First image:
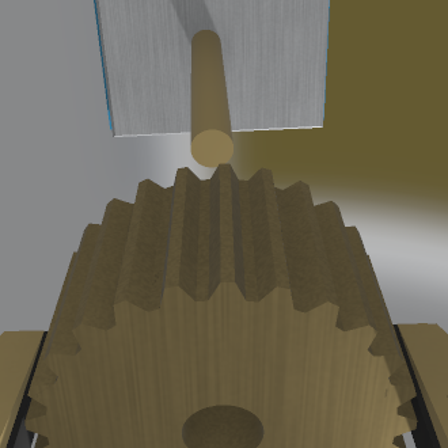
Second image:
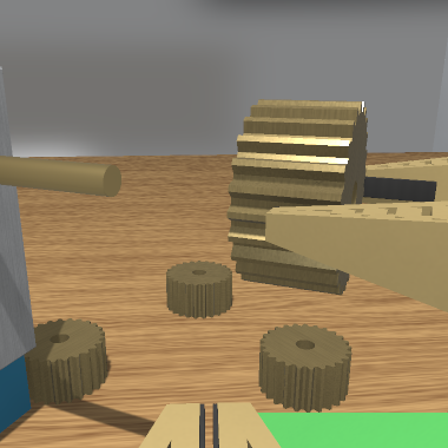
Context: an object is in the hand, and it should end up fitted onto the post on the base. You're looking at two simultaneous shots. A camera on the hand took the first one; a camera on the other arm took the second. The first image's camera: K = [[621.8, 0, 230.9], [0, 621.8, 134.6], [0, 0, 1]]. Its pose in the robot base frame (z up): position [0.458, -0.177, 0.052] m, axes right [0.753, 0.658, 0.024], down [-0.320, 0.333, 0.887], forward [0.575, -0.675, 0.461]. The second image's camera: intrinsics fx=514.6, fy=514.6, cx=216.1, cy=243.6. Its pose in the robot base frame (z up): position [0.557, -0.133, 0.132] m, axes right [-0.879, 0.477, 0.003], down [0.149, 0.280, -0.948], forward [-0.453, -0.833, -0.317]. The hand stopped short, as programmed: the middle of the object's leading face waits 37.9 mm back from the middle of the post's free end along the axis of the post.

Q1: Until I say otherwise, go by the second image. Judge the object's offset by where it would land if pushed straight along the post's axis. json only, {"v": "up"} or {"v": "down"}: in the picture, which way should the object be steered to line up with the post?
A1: {"v": "down"}

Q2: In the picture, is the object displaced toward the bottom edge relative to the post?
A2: No
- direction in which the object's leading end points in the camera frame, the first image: [-0.02, -0.46, 0.89]
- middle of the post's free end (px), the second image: (112, 181)
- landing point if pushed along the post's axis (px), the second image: (112, 178)
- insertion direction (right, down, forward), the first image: [-0.06, -0.46, 0.89]

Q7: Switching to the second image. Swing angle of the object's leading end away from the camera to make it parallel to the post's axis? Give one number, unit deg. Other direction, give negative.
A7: 2

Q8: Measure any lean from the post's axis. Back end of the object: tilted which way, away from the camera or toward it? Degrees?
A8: Away from the camera, 2°
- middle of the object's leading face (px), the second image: (258, 192)

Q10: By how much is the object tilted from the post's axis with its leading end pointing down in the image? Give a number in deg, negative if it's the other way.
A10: 0
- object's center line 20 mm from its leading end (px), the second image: (352, 200)
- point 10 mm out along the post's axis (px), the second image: (147, 184)
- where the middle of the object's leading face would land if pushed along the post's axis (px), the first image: (212, 152)
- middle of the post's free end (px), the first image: (212, 148)
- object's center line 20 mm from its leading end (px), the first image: (222, 430)
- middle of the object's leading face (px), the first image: (221, 294)
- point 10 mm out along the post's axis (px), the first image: (213, 177)

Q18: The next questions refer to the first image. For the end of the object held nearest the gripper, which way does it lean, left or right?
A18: left

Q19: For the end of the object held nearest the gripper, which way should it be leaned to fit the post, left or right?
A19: right
